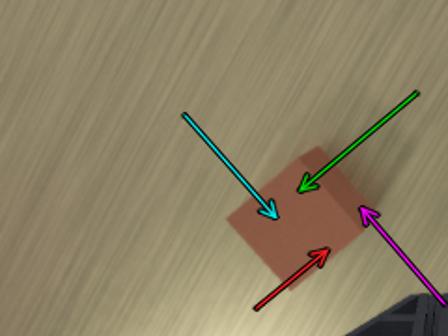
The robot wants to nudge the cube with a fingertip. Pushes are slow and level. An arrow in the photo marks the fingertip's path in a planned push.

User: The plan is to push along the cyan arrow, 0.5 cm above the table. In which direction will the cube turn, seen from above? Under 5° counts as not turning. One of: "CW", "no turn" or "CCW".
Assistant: CCW
